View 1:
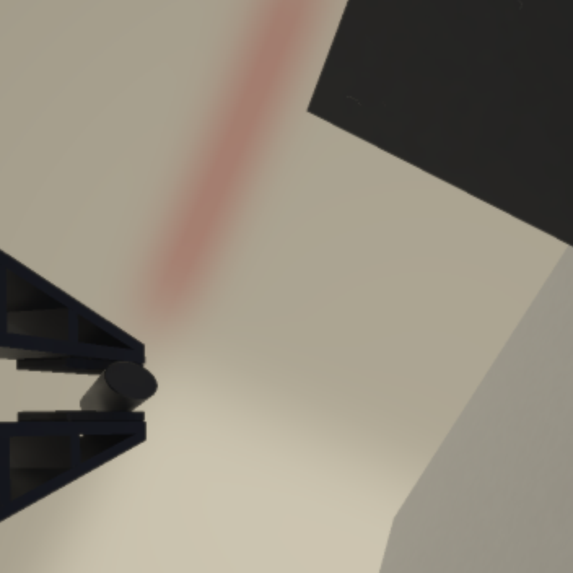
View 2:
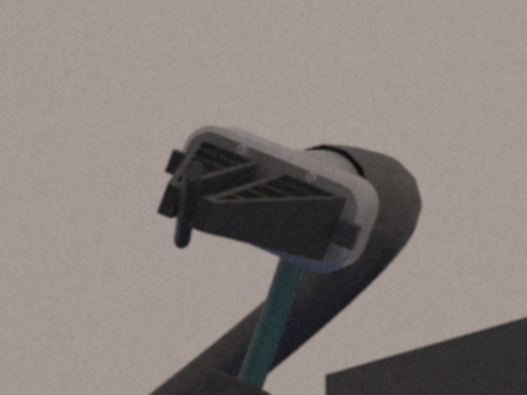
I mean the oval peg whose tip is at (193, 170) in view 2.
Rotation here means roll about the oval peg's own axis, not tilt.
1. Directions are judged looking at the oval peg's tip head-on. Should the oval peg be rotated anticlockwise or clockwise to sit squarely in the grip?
Clockwise

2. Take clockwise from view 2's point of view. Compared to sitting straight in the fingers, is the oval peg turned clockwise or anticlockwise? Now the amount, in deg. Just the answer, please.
21° anticlockwise

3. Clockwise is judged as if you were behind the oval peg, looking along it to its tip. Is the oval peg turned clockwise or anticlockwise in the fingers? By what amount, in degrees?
21° clockwise

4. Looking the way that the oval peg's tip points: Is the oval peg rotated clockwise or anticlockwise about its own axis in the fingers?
Clockwise
